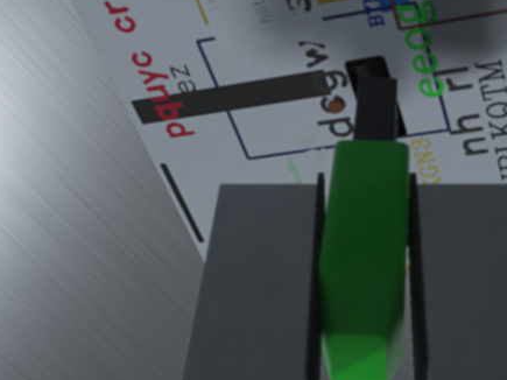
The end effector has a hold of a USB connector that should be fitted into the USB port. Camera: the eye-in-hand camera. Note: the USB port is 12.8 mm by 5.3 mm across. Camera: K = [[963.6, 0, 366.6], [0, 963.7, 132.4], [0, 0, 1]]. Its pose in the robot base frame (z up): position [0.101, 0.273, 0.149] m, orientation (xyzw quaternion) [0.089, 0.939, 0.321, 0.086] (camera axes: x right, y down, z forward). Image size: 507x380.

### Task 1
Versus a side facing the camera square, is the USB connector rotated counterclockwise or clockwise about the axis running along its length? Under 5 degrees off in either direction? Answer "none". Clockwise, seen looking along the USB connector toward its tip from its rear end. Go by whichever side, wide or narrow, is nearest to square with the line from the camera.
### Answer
none

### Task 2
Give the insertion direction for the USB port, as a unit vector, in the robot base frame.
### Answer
[0.00, 0.00, -1.00]

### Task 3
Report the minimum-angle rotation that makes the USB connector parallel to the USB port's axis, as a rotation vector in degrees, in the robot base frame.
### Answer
[3, 2, 0]

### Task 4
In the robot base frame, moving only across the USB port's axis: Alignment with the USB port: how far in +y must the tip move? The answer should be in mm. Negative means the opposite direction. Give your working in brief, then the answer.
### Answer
Move right ≈ -0.5 mm, along [-0.94, 0.34, 0.00]
Move away from the camera ≈ 2.3 mm, along [0.34, 0.94, 0.00]
y: -0.5 × 0.34 + 2.3 × 0.94 = 2.0 mm
Answer: 2.0

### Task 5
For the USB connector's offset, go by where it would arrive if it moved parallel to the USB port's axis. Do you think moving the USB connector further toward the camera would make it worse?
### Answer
Yes

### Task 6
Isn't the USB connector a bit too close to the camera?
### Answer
Yes

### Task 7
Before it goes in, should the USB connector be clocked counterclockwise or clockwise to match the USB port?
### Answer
counterclockwise

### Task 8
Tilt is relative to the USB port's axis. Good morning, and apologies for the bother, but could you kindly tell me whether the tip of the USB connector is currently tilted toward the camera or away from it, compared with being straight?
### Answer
Toward

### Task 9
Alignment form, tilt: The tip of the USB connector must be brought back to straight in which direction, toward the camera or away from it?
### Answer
The tip must be brought back 2° away from the camera.

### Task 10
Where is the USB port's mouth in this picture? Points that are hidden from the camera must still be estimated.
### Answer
[376, 99]

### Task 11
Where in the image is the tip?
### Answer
[378, 116]

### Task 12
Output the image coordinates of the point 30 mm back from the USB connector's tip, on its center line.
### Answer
[362, 315]

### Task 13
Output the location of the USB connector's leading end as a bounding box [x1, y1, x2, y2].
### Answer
[358, 75, 397, 154]

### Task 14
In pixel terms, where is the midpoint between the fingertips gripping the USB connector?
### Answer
[367, 207]

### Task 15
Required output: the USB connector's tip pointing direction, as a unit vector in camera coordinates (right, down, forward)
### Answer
[0.06, -0.65, 0.76]

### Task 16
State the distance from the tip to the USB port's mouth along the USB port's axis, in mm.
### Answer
6.4 mm

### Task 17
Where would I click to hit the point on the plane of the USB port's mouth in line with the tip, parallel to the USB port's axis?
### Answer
[383, 85]
